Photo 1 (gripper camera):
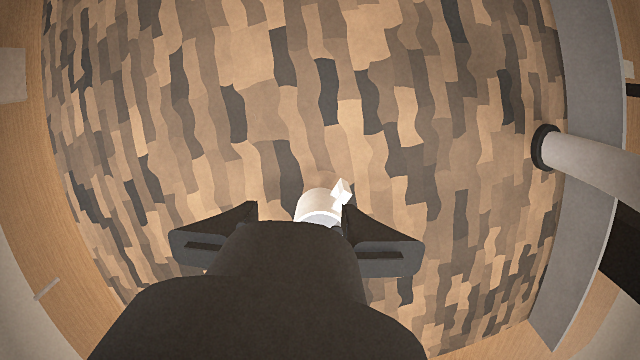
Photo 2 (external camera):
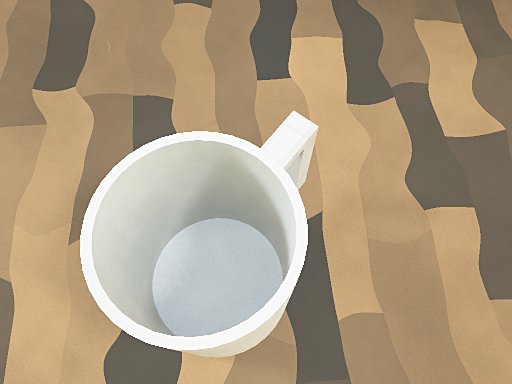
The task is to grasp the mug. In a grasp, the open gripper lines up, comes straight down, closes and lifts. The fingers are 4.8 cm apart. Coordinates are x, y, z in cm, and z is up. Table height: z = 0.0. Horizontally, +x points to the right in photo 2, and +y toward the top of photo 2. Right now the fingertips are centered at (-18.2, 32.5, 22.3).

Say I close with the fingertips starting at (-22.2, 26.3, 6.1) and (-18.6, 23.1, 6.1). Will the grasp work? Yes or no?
Yes
